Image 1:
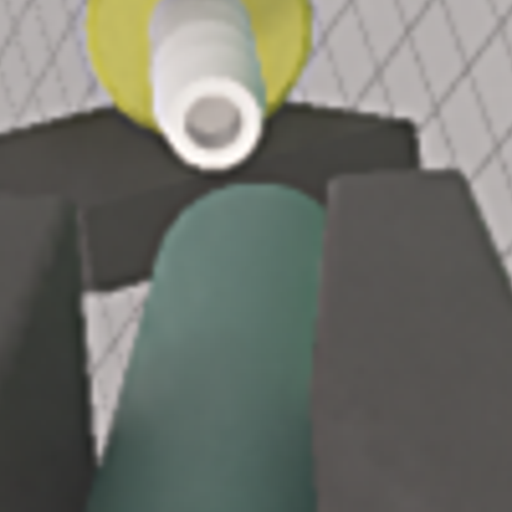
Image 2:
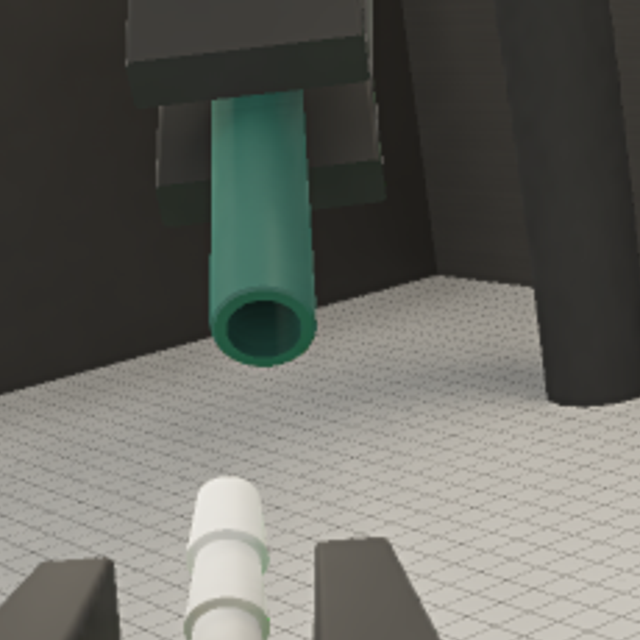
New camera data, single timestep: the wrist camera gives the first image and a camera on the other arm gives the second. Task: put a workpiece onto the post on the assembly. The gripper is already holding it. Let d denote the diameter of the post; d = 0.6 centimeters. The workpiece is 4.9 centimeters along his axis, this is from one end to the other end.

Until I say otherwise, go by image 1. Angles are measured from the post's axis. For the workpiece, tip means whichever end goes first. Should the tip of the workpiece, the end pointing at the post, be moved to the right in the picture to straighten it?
No
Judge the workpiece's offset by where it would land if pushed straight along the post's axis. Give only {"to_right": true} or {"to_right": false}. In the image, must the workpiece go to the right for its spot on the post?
{"to_right": false}
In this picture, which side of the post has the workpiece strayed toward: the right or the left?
It has strayed toward the right.
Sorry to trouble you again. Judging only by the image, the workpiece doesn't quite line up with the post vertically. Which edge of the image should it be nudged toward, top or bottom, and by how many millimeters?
Top, 3 mm
